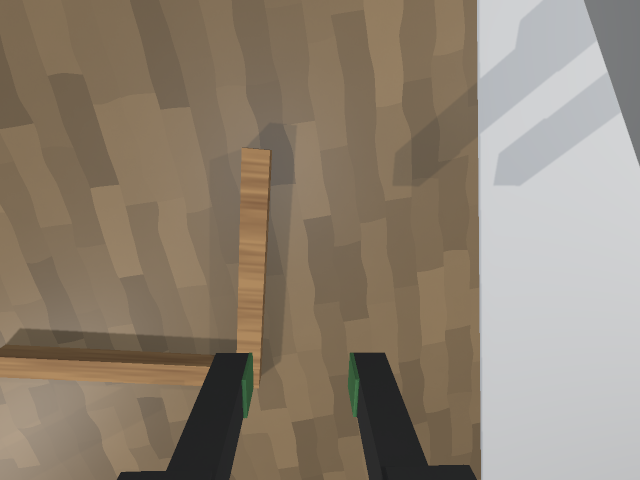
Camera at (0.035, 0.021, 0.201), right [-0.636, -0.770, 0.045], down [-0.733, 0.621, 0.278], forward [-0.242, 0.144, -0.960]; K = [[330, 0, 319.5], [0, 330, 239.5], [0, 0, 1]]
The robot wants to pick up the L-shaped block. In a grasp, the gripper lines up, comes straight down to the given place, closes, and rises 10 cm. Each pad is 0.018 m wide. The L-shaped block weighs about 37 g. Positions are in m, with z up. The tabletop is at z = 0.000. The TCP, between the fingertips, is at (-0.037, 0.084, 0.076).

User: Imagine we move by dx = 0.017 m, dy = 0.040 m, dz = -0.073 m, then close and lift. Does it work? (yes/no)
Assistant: yes

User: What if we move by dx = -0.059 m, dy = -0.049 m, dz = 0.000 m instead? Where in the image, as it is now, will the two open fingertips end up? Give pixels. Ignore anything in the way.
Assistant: (419, 391) and (507, 390)

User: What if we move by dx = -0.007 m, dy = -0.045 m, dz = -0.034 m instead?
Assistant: (335, 286) and (414, 287)

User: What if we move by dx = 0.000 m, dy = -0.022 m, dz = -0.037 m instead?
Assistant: (292, 301) and (370, 301)

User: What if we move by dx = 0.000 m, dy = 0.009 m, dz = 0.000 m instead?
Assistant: (237, 381) and (332, 381)

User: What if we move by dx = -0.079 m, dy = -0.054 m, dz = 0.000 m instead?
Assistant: (453, 411) and (539, 410)

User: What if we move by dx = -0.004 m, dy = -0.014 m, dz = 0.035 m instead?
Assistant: (276, 421) and (400, 419)

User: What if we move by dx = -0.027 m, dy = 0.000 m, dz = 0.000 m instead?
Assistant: (294, 407) and (384, 406)

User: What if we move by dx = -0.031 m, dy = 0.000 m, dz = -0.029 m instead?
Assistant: (300, 372) and (376, 371)
